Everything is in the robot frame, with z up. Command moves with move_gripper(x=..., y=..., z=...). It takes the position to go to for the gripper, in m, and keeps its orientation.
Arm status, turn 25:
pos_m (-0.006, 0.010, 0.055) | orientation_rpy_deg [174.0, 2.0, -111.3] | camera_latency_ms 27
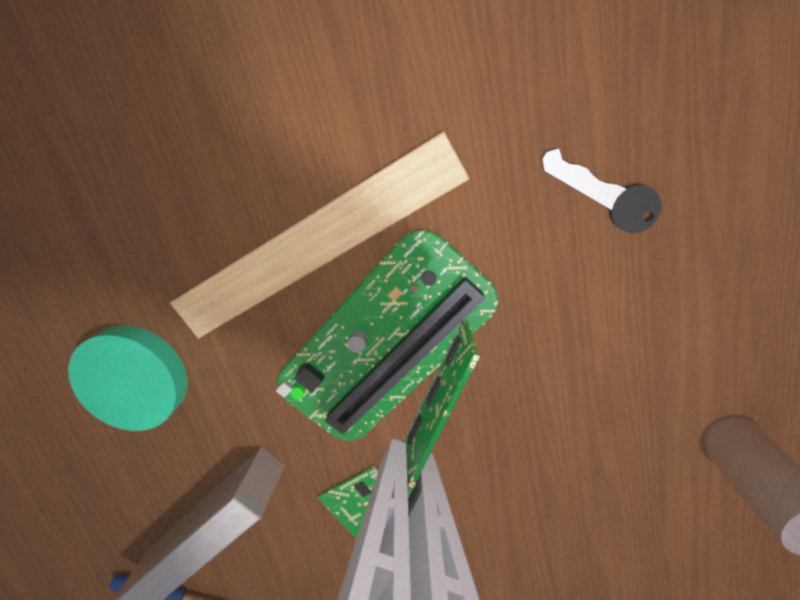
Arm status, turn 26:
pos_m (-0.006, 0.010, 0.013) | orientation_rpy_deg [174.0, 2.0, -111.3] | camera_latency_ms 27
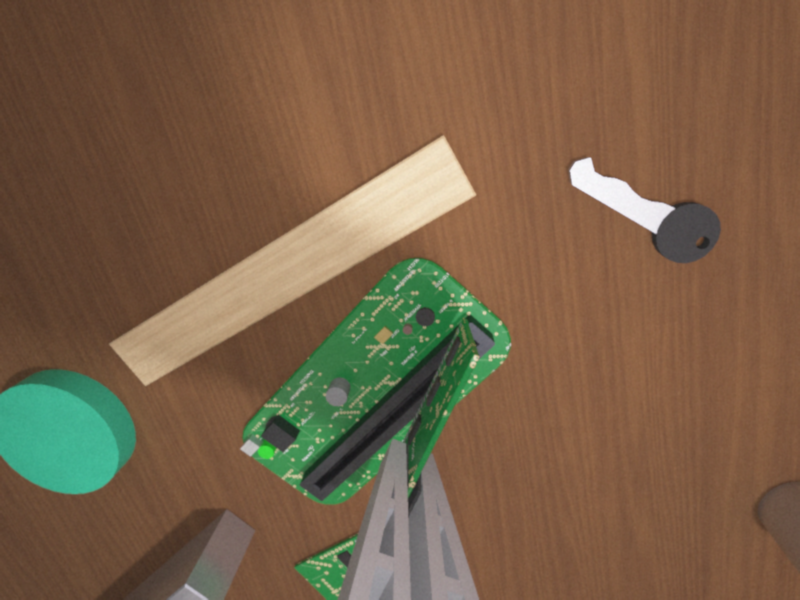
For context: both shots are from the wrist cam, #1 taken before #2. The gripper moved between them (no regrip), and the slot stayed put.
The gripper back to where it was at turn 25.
move_gripper(x=-0.006, y=0.010, z=0.055)
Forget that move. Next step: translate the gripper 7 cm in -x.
move_gripper(x=-0.076, y=0.010, z=0.013)
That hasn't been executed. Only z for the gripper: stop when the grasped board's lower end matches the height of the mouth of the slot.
move_gripper(x=-0.006, y=0.010, z=0.005)
